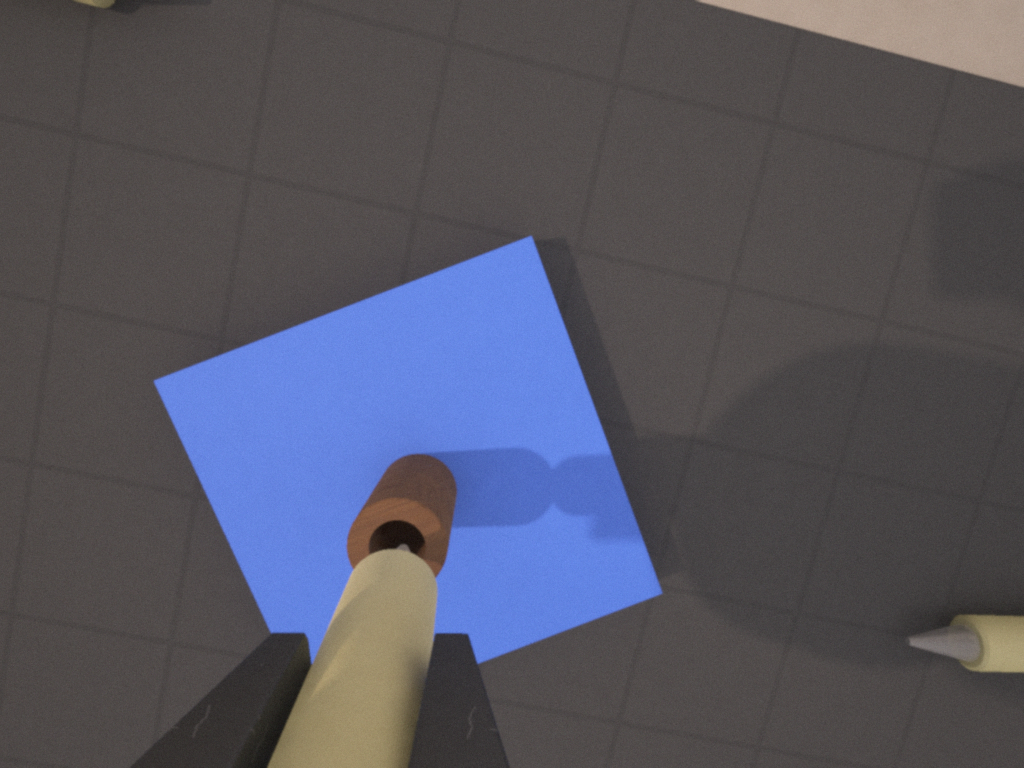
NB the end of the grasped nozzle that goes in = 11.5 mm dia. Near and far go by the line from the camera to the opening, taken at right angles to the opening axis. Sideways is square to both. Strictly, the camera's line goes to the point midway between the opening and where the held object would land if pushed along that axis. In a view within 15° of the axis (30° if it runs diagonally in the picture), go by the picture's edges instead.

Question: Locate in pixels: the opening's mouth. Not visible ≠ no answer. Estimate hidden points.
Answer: (397, 547)
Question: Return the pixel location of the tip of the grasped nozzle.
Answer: (403, 549)
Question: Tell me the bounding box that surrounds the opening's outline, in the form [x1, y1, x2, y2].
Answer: [368, 519, 425, 574]
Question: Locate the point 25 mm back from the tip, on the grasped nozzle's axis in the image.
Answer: (389, 603)
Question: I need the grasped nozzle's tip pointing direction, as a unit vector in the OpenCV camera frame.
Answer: [-0.08, -0.12, 0.99]
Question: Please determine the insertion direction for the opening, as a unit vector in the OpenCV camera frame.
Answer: [-0.04, -0.12, 0.99]
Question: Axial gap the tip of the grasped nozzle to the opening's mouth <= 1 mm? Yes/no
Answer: yes
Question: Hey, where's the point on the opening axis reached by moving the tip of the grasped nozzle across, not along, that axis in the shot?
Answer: (397, 547)
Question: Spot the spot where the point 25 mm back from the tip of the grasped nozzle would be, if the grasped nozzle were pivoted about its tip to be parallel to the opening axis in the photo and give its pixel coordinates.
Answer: (384, 603)
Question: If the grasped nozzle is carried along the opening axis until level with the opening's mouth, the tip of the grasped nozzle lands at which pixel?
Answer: (403, 549)
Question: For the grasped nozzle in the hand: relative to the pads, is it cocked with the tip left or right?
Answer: left
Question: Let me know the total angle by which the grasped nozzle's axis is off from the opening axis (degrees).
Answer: 2
